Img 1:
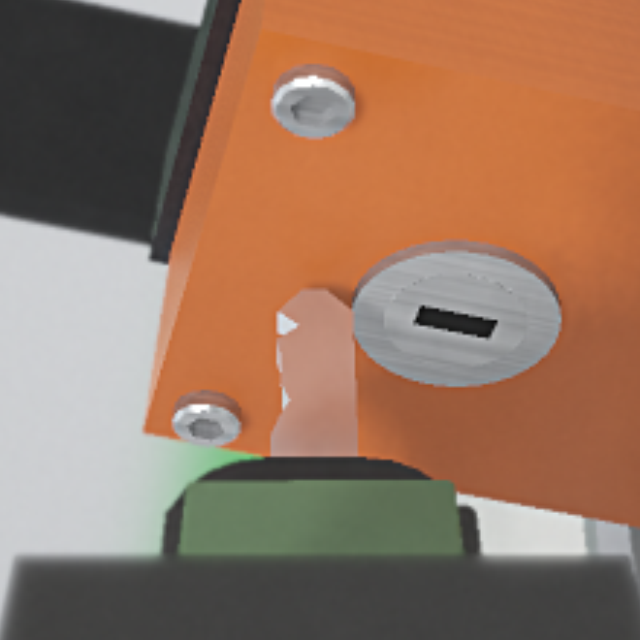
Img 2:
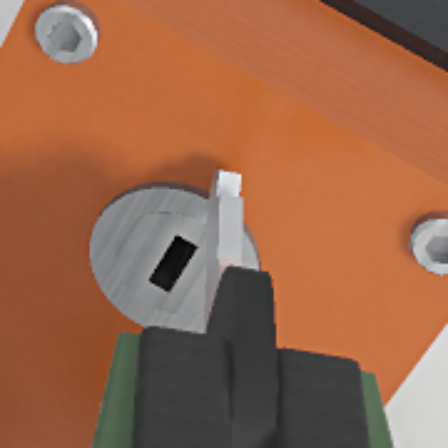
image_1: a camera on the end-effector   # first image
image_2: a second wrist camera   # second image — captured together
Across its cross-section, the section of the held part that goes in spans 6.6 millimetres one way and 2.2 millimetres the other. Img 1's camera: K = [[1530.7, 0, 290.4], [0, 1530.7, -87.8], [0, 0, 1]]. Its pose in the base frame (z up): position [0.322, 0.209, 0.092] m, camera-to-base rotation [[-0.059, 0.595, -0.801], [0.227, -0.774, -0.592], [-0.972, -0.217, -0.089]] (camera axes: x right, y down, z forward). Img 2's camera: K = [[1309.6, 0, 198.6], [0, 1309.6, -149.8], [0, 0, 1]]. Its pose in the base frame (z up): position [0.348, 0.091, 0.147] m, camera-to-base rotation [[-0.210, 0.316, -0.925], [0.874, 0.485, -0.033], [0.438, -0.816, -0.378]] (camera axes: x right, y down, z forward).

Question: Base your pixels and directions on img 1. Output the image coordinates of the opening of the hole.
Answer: [455, 321]
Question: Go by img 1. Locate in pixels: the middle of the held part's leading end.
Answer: [313, 299]
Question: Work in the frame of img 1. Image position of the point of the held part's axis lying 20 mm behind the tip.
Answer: [314, 470]
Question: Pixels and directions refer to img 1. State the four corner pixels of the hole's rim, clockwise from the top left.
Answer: [421, 304], [498, 320], [489, 338], [412, 323]
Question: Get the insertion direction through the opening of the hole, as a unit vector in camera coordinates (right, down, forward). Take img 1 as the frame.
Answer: [0.06, -0.60, 0.80]
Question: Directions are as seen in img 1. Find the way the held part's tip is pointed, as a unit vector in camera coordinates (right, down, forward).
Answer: [0.01, -0.41, 0.91]
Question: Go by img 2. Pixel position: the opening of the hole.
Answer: [172, 263]
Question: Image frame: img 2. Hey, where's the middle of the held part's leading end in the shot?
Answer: [224, 177]
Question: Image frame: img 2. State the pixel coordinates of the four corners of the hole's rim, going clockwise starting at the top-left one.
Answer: [176, 234], [198, 246], [169, 292], [147, 280]
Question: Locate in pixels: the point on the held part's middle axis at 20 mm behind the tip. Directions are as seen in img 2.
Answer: [225, 323]
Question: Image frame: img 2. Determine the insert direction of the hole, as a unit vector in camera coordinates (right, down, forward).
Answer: [0.21, -0.32, 0.93]
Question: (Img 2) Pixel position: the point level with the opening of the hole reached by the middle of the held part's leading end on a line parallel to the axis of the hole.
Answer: [225, 175]
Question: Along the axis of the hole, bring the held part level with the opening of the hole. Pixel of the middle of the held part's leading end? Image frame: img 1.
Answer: [314, 295]
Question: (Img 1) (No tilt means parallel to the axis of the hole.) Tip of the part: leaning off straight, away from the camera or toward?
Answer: Away
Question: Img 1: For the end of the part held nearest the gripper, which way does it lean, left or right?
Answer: right
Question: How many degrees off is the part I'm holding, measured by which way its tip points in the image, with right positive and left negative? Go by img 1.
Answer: -3.0°
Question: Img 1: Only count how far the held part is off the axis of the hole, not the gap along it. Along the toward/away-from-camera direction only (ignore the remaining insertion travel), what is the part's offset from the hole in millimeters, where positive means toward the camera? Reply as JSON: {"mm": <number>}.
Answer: {"mm": 3}
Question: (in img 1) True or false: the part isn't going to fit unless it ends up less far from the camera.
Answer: False
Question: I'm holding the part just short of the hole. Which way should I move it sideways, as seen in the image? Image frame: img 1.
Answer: Right.
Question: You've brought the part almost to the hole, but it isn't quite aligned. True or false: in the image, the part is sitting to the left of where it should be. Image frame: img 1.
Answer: True
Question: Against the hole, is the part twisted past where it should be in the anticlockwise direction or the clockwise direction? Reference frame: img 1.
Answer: anticlockwise
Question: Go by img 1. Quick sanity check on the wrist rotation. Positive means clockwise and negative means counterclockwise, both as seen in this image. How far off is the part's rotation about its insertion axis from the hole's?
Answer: -14.3°
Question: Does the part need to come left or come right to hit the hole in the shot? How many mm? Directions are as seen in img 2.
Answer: Left, 2 mm
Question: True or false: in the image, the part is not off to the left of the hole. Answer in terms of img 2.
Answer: True
